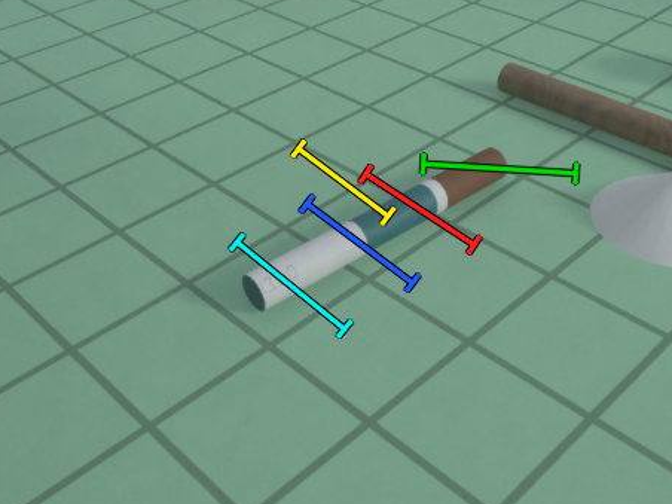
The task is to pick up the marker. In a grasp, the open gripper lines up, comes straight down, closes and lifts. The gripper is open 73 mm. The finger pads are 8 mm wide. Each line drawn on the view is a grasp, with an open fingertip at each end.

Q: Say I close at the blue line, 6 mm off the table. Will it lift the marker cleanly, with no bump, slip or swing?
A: Yes
